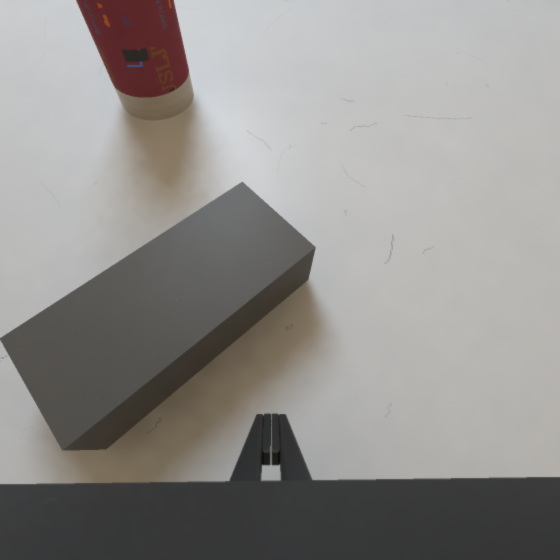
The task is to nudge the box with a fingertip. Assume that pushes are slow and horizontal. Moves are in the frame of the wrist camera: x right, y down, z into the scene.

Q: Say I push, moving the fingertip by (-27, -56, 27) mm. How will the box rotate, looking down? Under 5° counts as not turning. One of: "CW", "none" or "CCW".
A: CCW

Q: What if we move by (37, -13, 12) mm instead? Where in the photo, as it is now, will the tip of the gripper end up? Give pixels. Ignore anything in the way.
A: (373, 370)

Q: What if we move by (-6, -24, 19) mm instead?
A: (257, 336)

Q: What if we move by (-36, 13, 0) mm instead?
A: (161, 459)

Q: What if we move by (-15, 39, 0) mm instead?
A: (226, 540)

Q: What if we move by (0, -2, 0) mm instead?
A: (271, 414)
